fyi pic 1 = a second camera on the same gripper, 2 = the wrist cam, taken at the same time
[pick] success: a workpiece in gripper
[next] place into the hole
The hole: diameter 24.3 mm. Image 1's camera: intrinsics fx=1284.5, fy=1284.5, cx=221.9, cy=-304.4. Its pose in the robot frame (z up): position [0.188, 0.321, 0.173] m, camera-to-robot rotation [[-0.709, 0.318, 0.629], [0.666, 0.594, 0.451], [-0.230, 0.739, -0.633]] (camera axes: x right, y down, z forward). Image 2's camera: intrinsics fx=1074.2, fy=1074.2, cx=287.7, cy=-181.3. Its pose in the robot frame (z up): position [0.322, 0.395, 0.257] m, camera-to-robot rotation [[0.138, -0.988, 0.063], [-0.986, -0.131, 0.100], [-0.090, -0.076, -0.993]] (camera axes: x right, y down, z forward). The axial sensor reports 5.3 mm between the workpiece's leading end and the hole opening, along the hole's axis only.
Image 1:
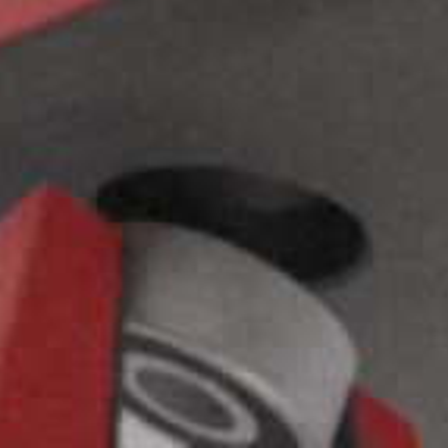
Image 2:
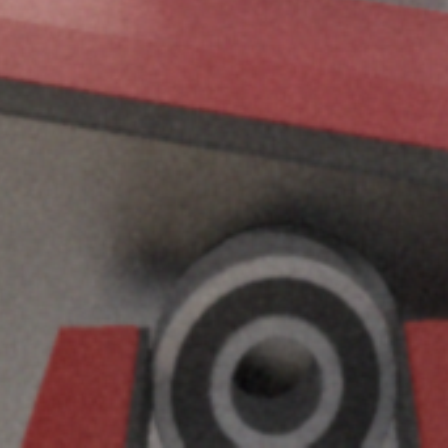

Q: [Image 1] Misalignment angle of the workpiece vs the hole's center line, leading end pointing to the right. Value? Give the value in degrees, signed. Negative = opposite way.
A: 15.8
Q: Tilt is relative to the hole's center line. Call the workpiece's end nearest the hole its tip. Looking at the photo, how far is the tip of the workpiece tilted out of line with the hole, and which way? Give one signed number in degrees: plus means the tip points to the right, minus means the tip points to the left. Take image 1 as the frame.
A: 15.8°
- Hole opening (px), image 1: [227, 235]
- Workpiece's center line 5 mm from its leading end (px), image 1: [199, 363]
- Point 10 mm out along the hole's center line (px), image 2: [276, 391]
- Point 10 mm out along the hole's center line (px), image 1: [212, 356]
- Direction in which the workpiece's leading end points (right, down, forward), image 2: [-0.12, 0.09, 0.99]
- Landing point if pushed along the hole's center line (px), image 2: [274, 325]
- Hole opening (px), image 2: [287, 337]
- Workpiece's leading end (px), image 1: [223, 307]
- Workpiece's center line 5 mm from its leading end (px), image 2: [273, 372]
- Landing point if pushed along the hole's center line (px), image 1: [231, 245]
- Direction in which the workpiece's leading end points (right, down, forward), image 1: [0.39, -0.61, 0.69]
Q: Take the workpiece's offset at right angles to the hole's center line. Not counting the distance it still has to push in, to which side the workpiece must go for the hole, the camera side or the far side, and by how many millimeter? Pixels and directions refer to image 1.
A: To the camera side, 1.9 mm.
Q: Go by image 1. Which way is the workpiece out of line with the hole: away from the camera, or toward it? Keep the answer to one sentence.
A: It is out of line away from the camera.
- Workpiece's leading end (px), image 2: [268, 352]
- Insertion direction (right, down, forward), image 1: [0.13, -0.69, 0.71]
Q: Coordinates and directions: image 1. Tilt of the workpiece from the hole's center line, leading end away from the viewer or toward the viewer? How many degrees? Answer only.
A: Away, 1.3°
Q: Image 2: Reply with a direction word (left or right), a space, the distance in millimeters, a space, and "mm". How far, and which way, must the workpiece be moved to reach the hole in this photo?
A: right 1.7 mm
